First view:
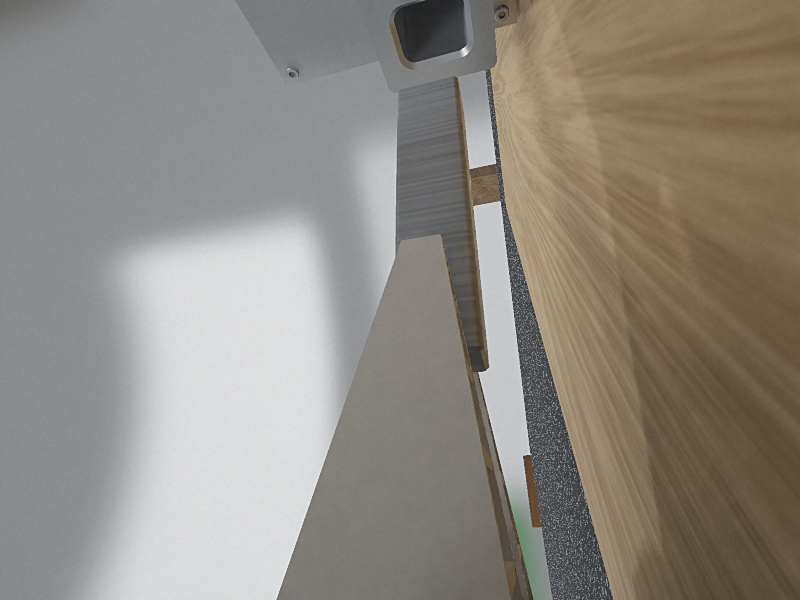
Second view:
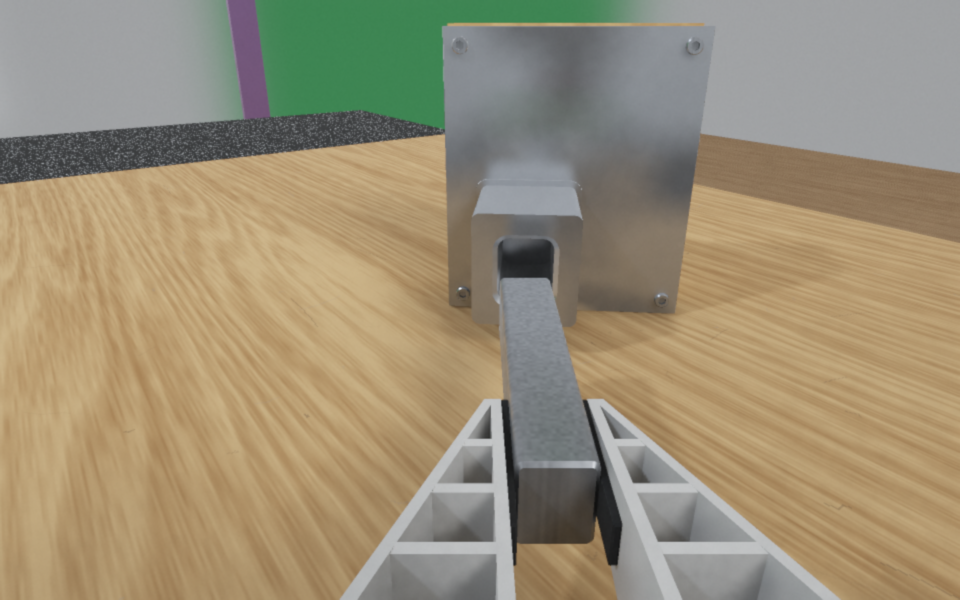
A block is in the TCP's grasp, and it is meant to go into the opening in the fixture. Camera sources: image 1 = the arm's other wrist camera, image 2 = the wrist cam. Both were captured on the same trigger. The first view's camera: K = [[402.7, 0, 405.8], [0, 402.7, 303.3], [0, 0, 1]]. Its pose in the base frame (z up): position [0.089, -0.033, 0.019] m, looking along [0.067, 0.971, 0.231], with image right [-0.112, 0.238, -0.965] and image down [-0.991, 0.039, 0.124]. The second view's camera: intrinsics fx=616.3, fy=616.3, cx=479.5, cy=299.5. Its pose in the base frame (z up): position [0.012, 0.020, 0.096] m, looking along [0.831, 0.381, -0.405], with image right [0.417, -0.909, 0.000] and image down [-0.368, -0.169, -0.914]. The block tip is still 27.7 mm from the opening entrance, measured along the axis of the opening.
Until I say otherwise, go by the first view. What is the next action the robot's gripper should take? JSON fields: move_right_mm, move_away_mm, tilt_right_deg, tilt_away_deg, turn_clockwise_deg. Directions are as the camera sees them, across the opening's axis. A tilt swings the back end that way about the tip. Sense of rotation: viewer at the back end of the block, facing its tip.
{"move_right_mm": 1.6, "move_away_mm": -0.1, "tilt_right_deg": 1, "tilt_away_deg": 5, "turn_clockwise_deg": 0}
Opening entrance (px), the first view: (432, 33)
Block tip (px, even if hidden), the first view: (431, 102)
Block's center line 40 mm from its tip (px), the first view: (436, 222)
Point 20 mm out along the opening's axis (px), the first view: (436, 81)
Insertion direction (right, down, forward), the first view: [-0.02, -0.92, 0.39]
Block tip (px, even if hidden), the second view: (523, 305)
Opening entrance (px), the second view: (525, 272)
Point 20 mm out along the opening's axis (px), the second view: (523, 299)
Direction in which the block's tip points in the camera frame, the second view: [0.00, -0.40, 0.92]
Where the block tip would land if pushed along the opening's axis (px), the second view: (525, 267)
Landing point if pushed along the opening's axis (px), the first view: (426, 34)
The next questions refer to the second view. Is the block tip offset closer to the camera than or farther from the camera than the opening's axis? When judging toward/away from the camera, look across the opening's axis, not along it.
Closer
